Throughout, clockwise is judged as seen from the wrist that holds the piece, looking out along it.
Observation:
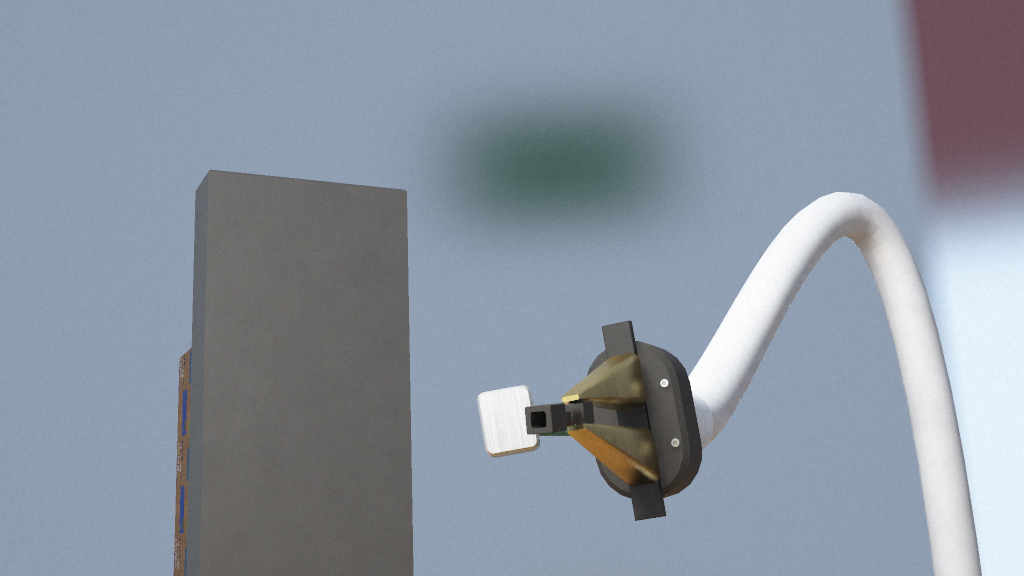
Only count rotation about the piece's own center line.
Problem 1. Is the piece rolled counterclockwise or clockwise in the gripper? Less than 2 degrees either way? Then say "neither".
Counterclockwise
